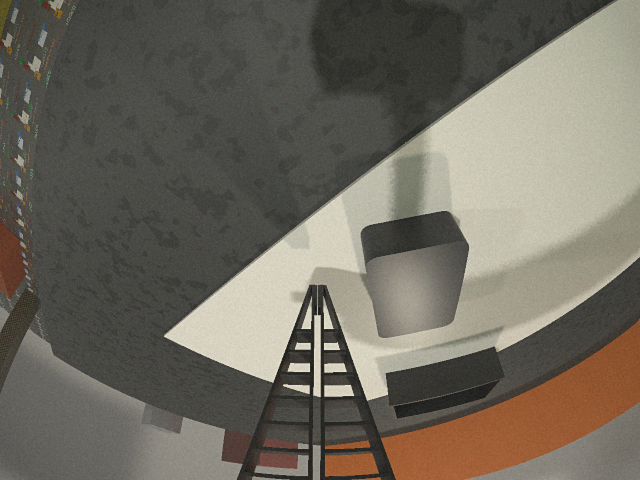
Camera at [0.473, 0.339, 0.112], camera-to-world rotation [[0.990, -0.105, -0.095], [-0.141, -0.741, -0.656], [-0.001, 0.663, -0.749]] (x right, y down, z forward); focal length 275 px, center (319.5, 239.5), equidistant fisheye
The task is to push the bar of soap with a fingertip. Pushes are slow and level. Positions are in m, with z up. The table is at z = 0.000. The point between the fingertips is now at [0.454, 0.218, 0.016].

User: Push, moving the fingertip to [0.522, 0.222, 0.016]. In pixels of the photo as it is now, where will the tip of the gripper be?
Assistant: [437, 272]

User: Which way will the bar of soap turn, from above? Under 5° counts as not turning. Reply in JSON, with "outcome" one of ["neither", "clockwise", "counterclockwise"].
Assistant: {"outcome": "clockwise"}

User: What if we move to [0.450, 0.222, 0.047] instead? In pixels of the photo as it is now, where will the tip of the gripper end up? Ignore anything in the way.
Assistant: [306, 336]

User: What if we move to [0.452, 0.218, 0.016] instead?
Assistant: [312, 290]

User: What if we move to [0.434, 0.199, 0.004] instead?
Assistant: [291, 296]
